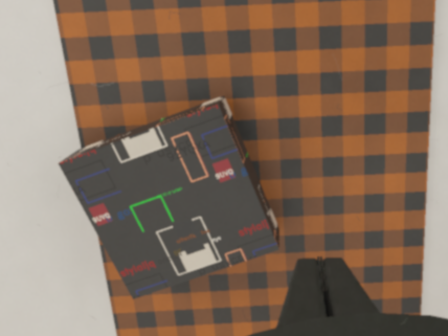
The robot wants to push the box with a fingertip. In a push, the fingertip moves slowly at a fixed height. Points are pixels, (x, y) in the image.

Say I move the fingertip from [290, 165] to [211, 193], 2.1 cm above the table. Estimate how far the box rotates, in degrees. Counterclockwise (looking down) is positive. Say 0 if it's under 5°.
0

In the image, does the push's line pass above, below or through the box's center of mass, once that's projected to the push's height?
Through it

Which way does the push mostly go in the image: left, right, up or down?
left
